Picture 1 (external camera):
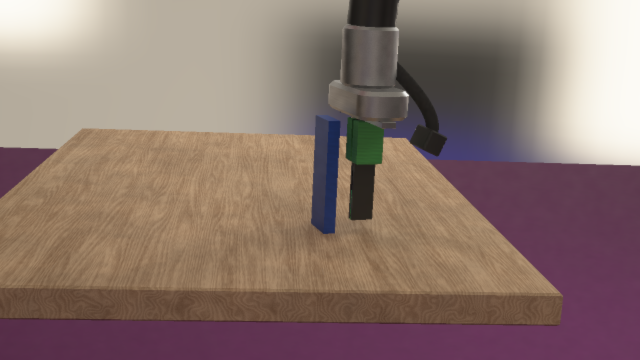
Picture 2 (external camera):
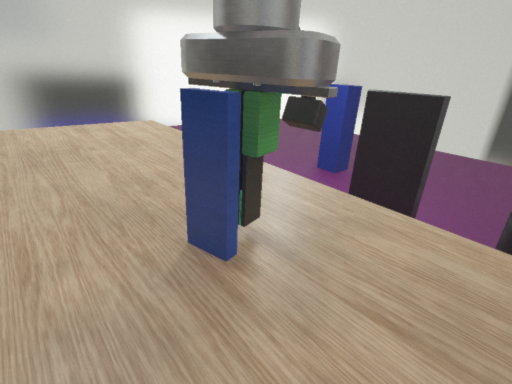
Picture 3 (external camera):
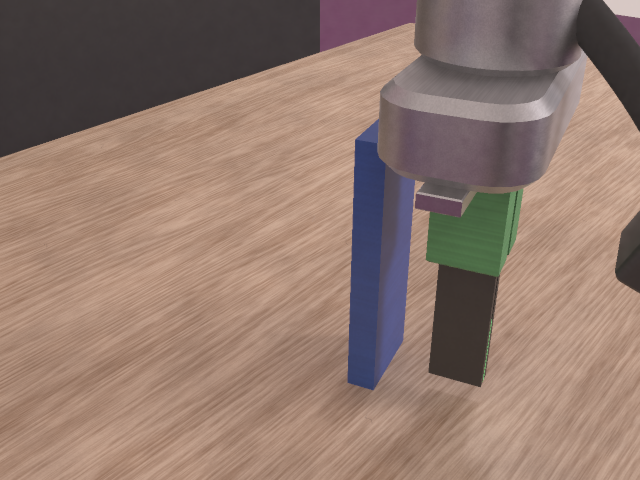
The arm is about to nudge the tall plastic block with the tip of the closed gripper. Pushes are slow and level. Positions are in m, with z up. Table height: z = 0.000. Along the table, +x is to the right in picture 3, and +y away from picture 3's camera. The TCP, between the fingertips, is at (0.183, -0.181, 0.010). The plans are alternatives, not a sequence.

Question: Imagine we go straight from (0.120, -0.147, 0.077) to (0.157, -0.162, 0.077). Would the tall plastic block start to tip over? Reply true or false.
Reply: true

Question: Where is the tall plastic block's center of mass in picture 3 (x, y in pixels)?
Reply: (382, 253)

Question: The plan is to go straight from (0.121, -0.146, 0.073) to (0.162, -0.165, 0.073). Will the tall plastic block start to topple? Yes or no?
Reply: Yes
